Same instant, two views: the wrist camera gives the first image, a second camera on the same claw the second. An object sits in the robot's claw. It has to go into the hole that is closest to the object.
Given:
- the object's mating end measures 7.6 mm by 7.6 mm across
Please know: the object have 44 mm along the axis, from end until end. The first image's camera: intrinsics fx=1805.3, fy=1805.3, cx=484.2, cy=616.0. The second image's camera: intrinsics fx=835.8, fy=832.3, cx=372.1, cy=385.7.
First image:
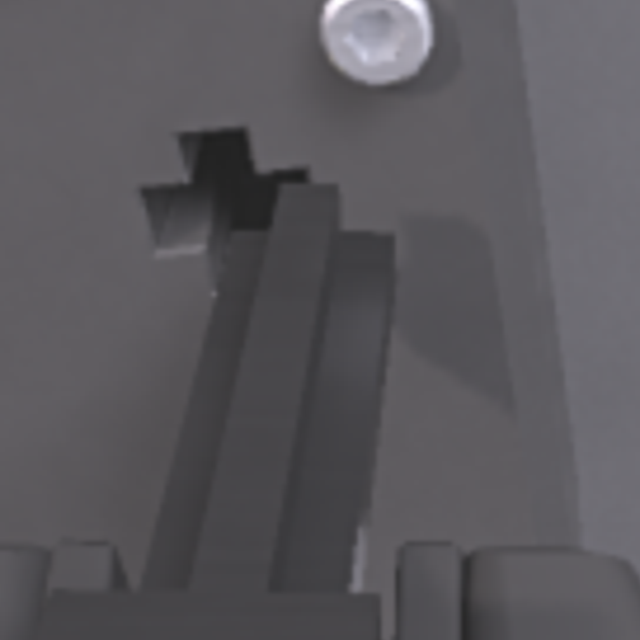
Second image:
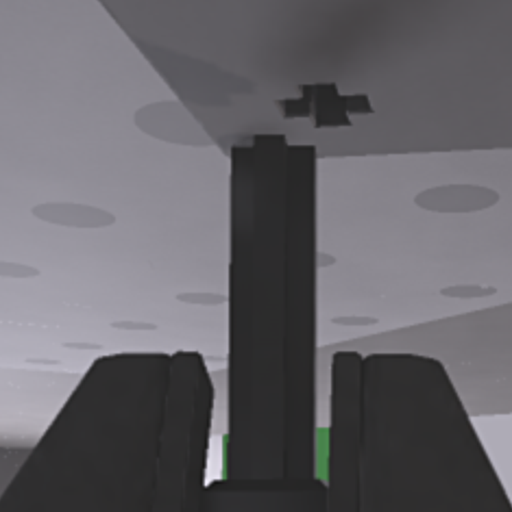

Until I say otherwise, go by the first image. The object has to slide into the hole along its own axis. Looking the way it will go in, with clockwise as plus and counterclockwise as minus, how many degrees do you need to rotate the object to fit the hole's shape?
-8°
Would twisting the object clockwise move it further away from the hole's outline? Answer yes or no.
Yes
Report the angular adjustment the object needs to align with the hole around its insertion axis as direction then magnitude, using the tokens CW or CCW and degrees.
CCW 8
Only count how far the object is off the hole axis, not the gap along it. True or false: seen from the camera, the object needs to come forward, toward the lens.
False
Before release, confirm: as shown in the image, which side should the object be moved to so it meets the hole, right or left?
Left
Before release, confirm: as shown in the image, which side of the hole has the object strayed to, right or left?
Right
